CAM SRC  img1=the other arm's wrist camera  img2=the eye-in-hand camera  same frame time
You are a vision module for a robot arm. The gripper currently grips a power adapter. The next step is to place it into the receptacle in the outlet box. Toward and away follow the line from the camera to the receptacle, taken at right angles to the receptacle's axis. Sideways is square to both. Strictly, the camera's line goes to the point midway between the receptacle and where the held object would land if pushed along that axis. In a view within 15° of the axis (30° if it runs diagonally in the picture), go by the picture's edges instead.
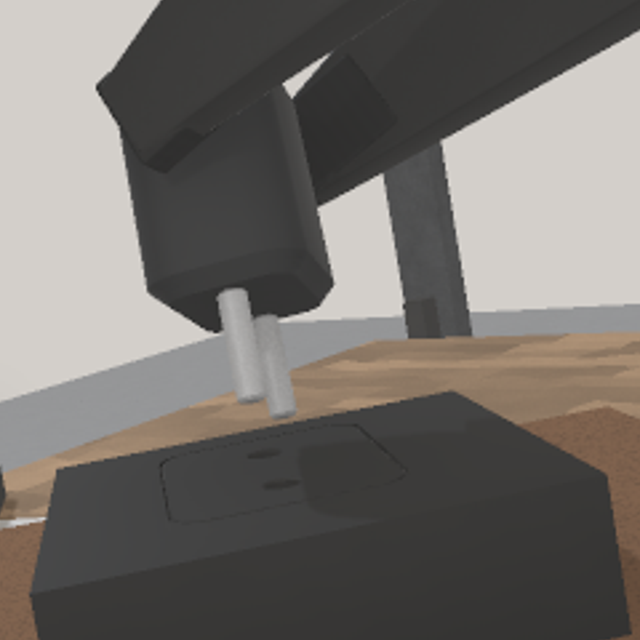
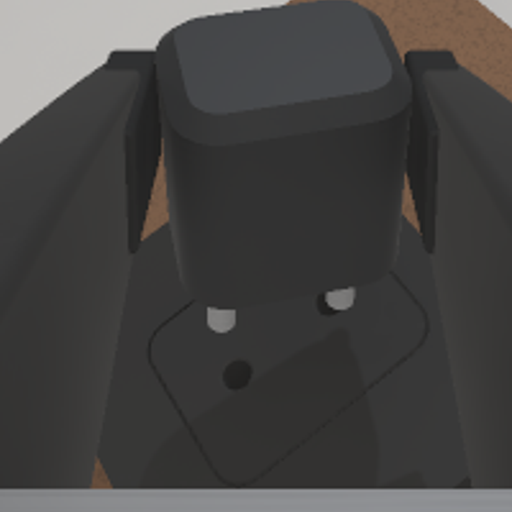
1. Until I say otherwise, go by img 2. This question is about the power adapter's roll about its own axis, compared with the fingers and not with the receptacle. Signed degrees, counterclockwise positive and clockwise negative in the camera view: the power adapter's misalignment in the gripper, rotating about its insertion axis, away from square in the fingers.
13°
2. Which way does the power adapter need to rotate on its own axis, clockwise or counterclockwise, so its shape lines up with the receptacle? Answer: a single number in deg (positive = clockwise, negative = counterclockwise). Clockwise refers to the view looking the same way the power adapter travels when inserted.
-18
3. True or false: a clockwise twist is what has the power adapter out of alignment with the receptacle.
True
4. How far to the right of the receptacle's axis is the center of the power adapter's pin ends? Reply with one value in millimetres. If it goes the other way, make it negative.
2.1
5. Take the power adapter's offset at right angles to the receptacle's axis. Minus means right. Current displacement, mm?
-2.1 mm
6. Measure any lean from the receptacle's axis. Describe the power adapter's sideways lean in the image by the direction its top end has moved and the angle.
Right, 21°
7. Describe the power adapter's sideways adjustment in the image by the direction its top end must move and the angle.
Left, 21°
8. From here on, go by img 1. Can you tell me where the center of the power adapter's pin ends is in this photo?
(269, 409)
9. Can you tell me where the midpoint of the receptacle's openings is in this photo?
(273, 467)
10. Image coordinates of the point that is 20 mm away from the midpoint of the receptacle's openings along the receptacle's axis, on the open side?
(249, 334)
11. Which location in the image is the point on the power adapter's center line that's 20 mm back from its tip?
(244, 282)
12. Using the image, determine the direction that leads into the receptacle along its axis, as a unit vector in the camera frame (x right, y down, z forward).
[0.17, 0.98, 0.07]
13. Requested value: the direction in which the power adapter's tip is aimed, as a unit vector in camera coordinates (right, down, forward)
[0.19, 0.94, -0.29]
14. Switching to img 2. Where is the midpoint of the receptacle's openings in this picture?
(283, 336)
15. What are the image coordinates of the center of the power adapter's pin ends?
(281, 311)
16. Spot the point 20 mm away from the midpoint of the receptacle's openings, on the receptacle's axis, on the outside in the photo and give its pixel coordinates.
(241, 280)
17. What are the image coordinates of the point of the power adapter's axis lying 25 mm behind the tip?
(281, 203)
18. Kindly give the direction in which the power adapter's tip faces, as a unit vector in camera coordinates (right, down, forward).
[0.00, 0.80, 0.60]
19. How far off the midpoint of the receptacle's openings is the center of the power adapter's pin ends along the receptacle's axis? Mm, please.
8.1 mm
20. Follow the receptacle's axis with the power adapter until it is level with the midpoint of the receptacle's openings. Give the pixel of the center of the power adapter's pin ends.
(297, 333)
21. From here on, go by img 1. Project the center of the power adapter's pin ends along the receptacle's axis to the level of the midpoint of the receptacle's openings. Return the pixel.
(278, 462)
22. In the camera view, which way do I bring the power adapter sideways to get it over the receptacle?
To the left
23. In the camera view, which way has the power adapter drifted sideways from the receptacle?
To the right
